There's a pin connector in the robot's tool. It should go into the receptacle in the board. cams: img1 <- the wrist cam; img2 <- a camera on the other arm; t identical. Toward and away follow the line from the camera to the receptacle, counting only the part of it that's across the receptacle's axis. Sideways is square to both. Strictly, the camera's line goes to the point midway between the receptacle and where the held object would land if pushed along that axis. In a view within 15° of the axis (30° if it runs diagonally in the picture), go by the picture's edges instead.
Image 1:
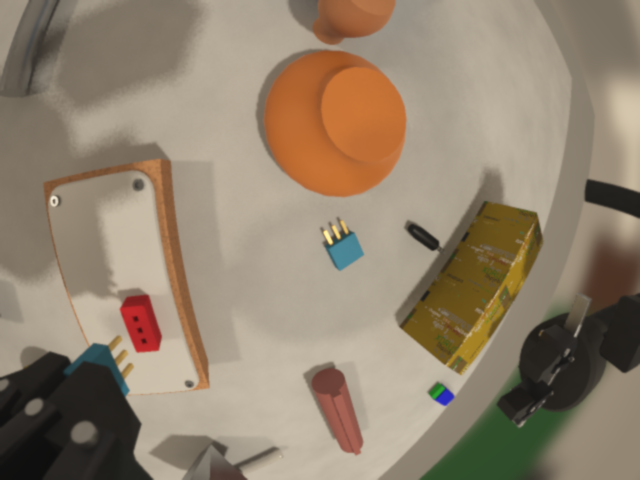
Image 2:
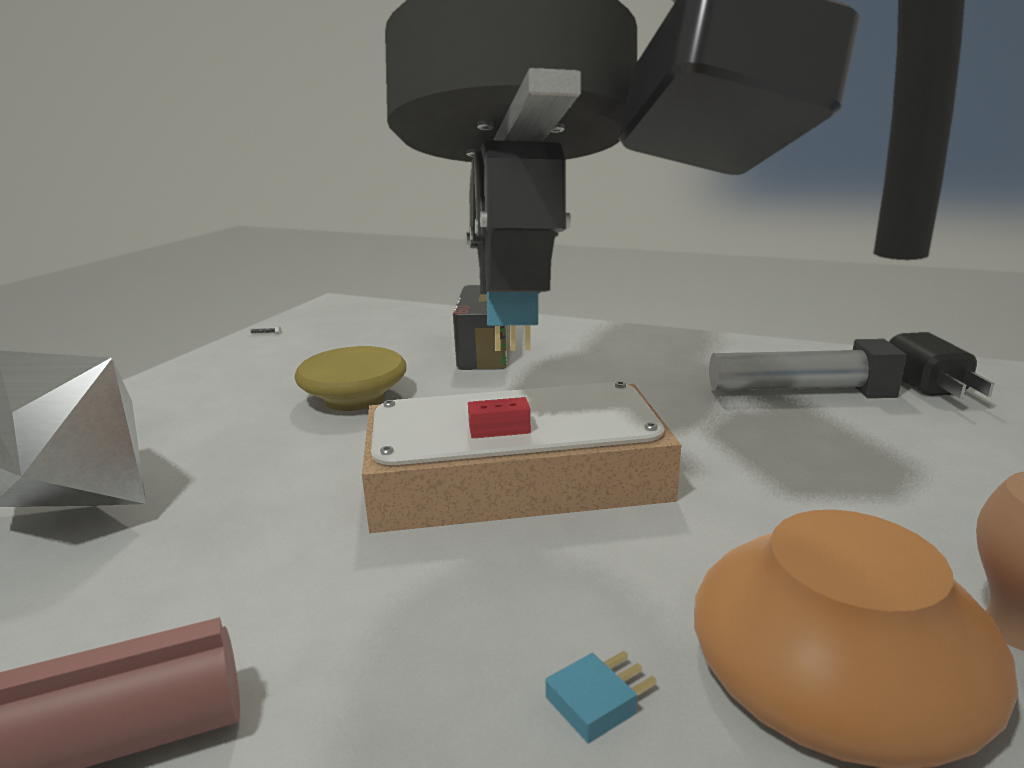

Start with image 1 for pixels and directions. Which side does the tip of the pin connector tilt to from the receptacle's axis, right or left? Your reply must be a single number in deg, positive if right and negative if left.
16
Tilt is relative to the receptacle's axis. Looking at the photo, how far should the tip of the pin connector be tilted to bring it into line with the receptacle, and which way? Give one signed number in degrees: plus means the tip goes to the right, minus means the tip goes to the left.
-16°
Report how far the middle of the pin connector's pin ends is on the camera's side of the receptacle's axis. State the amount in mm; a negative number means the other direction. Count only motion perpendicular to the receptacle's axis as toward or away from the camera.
5.2
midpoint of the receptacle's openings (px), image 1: [139, 330]
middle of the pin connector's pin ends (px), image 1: [125, 351]
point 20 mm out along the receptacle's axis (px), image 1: [127, 364]
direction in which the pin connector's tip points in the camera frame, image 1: [-0.06, -0.22, 0.97]
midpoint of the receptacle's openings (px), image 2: [498, 405]
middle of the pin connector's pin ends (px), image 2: [512, 350]
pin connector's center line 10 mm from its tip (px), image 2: [512, 320]
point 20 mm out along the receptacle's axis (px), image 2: [496, 350]
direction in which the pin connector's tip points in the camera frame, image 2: [0.01, 1.00, 0.09]
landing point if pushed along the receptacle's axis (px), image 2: [514, 406]
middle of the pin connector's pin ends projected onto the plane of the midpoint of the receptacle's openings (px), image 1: [138, 318]
